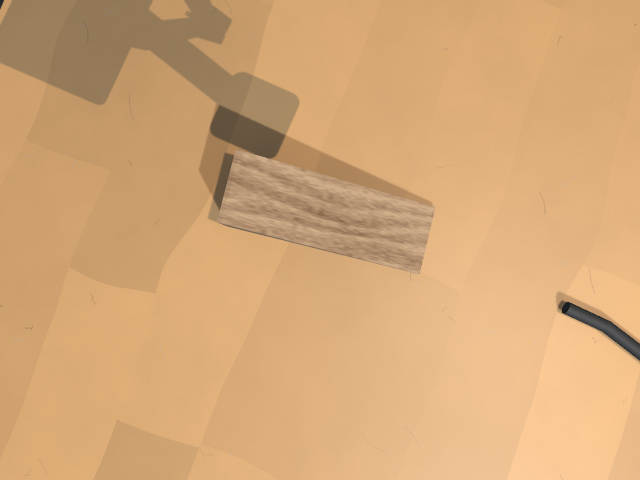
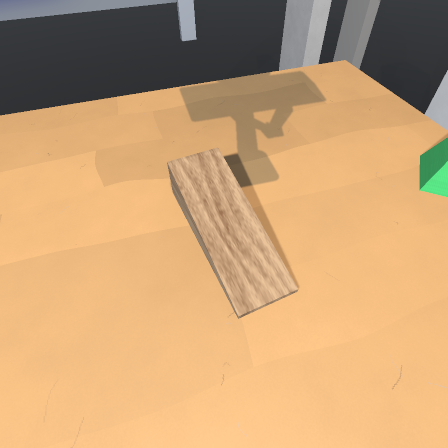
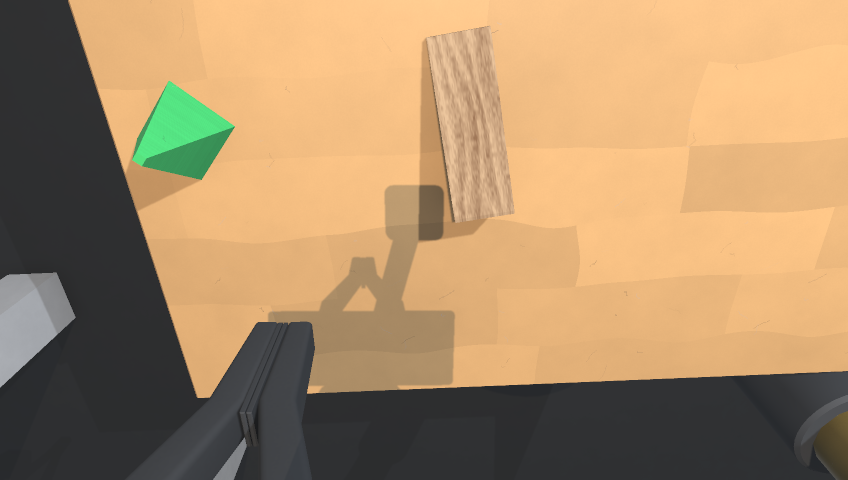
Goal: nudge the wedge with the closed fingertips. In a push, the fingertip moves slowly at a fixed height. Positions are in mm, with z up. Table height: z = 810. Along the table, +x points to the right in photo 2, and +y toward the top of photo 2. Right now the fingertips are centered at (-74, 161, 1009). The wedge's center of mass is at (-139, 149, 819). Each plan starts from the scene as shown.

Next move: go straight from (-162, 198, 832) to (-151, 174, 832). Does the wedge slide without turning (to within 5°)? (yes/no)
yes

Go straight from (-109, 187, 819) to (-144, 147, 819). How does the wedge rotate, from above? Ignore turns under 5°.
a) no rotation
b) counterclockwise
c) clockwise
b

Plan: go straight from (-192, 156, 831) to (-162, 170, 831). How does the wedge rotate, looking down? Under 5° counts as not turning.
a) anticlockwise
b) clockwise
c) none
b

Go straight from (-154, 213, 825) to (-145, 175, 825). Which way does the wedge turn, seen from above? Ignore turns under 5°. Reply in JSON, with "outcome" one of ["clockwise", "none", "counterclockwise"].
{"outcome": "none"}
